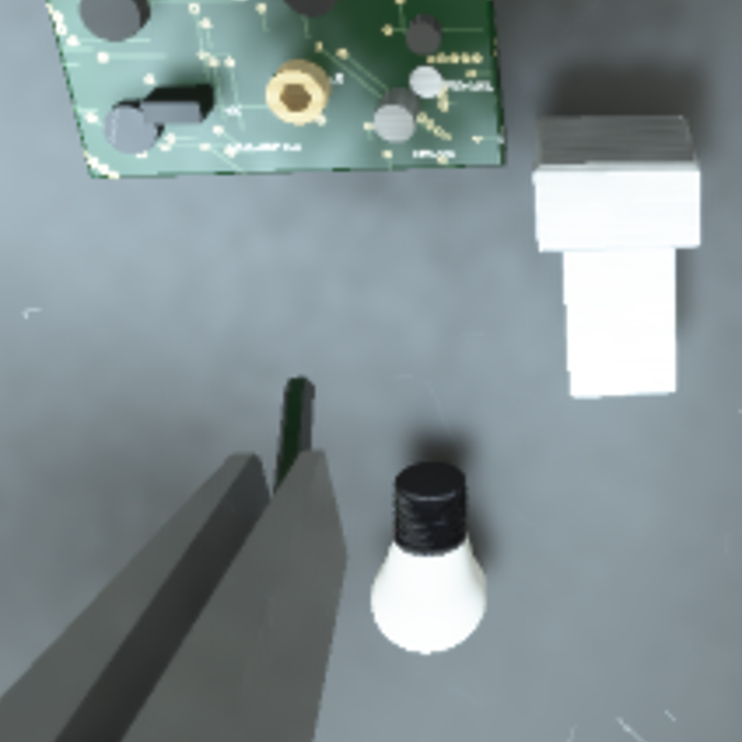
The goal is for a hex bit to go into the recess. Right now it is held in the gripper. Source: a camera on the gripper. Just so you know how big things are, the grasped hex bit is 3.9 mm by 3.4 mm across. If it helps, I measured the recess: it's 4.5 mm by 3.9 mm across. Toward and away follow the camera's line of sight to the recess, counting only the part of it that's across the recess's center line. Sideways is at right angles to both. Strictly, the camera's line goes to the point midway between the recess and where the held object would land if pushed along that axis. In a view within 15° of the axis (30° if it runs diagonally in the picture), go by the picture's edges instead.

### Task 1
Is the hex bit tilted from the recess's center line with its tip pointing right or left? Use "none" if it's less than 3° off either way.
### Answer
Left

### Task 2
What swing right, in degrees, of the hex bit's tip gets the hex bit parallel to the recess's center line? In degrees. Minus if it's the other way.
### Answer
6

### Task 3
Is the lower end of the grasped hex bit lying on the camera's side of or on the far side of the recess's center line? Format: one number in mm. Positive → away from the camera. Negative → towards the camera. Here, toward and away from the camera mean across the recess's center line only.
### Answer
29

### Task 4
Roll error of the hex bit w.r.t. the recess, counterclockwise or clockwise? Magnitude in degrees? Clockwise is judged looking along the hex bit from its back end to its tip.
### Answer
Hard to tell from this view: probably between 21° clockwise and 10° counterclockwise. I'd look again from closer, or from another side.

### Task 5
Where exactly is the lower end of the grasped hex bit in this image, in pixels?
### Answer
(299, 387)

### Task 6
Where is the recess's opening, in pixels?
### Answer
(295, 97)

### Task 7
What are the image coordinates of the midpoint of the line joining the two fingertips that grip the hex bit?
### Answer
(295, 499)

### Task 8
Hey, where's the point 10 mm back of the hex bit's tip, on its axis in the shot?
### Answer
(296, 424)

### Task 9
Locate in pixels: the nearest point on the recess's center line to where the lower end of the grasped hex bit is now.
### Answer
(261, 155)

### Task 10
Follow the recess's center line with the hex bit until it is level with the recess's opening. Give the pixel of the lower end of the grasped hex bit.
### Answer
(326, 309)

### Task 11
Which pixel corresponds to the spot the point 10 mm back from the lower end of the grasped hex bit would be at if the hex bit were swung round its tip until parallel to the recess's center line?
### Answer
(286, 425)

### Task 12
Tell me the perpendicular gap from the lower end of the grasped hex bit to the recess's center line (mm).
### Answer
33
